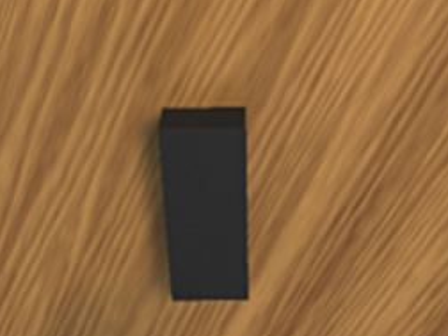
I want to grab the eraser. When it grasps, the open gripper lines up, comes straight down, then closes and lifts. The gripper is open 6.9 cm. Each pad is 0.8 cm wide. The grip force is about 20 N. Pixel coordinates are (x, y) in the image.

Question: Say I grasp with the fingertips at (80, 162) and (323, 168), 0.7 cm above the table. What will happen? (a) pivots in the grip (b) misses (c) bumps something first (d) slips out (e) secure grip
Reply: e
